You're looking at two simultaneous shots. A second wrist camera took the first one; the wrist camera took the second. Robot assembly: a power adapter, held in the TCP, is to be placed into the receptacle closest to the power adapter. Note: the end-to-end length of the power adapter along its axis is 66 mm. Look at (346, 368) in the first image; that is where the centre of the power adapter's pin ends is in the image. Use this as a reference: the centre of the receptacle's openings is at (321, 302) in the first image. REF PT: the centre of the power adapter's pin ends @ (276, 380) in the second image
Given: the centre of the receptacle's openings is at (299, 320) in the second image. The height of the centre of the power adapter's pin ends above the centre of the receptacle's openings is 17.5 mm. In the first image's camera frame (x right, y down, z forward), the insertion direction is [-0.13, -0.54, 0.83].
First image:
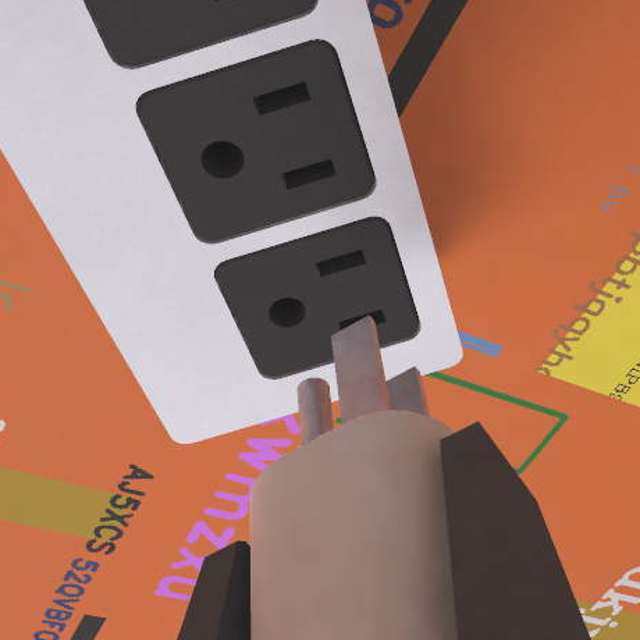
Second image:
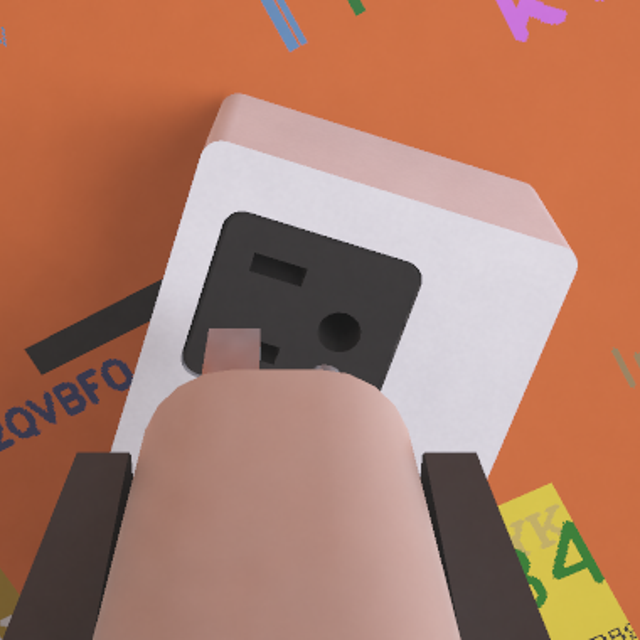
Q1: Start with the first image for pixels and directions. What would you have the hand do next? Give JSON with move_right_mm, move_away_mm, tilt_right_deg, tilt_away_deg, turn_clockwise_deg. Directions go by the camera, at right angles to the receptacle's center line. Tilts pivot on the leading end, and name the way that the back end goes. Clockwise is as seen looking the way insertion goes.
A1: {"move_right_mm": -2.2, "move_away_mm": 1.0, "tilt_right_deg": 1, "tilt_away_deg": -4, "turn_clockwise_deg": 17}
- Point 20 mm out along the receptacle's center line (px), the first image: (333, 387)
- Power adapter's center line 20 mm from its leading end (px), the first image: (362, 482)
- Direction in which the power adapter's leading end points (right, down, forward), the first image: [-0.12, -0.59, 0.80]
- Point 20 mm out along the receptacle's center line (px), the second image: (295, 392)
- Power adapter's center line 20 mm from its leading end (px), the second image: (276, 466)
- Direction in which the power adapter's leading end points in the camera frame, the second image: [0.00, -0.23, 0.97]
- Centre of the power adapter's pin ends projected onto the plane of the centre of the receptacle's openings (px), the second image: (282, 318)
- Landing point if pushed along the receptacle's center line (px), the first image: (334, 295)
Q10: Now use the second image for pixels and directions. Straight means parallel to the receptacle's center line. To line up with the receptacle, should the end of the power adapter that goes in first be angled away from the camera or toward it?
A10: toward
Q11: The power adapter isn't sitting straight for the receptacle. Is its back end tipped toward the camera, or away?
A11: Toward
